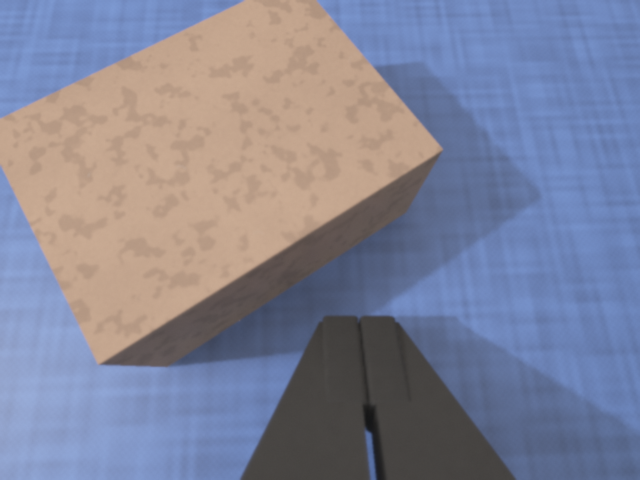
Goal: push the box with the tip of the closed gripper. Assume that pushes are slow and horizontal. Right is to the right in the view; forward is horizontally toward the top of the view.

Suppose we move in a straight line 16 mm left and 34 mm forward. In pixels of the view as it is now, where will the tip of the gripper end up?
(286, 190)

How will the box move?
It slides, and turns counterclockwise by about 10° (seen from above).
